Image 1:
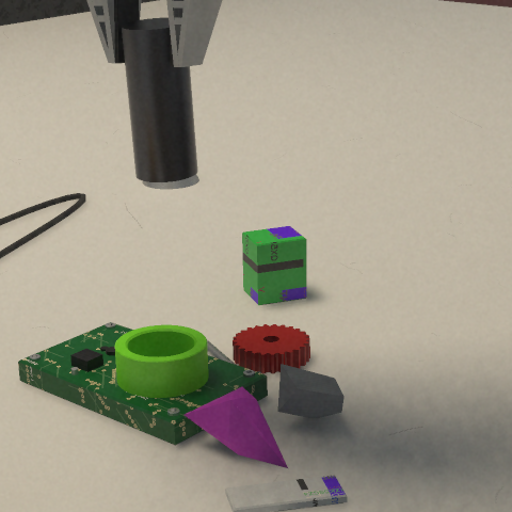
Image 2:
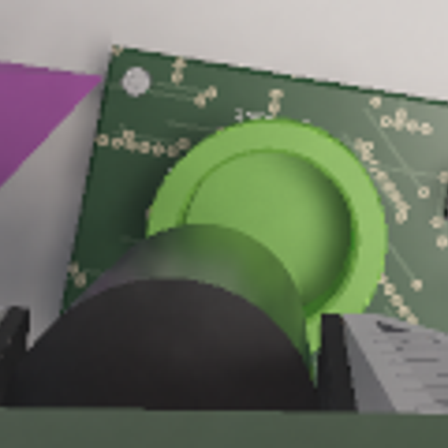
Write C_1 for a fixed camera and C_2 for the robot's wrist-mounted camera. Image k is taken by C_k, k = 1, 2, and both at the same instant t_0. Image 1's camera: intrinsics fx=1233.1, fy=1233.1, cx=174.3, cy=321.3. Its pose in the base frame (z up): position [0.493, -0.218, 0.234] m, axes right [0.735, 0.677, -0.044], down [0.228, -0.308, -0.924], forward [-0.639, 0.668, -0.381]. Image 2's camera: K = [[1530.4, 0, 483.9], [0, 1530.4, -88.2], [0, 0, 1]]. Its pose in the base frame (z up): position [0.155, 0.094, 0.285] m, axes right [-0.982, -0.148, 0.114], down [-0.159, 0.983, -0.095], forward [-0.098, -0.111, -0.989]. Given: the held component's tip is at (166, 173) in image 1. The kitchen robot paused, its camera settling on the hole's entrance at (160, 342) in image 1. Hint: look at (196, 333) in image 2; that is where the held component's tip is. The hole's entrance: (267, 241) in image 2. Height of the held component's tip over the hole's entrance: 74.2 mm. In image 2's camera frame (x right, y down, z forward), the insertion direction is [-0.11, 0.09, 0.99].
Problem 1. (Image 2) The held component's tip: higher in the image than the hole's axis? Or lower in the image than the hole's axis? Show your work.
Tip at (196, 333), hole at (267, 241)
Gap along the axis ≈ 74.2 mm
Pushed straight in, it lands at (229, 252)
Its miss has a component of 10.5 px toward the bottom of the picture
Scale that way ≈ 6.22 px/mm
Offset = 10.5 / 6.22 = 1.7 mm
Final answer: lower
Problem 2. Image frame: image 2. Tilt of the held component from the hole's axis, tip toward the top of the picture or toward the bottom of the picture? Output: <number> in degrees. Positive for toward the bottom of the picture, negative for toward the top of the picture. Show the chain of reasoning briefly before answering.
Tip at (196, 333)
30 mm back along its center line: (181, 377)
If it were straight, that would be at (174, 388)
The difference has a component of 10.6 px toward the top of the picture
At about 10.68 px/mm, that's 10.6 / 10.68 = 1.0 mm
Its back end leans asin(1.0 / 30) = 2° that way, so its tip points toward the bottom of the picture
Final answer: 2
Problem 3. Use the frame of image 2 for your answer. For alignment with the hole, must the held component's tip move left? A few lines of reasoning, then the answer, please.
Tip at (196, 333), hole at (267, 241)
Gap along the axis ≈ 74.2 mm
Pushed straight in, it lands at (229, 252)
Its miss has a component of 37.7 px left
Scale that way ≈ 6.18 px/mm
Offset = 37.7 / 6.18 = 6.1 mm
Final answer: no
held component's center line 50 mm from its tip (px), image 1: (155, 47)
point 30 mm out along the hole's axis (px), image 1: (157, 275)
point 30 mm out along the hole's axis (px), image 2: (261, 266)
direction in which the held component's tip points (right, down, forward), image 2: [-0.14, 0.13, 0.98]
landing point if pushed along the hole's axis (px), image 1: (175, 343)
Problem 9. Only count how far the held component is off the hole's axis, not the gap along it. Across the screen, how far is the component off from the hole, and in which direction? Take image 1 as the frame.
5.9 mm to the right
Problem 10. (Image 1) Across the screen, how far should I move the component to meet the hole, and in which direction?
5.9 mm to the left
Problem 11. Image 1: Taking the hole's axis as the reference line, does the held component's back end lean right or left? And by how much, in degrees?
left, 2°
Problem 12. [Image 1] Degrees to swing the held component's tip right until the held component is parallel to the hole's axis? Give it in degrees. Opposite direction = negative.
-2
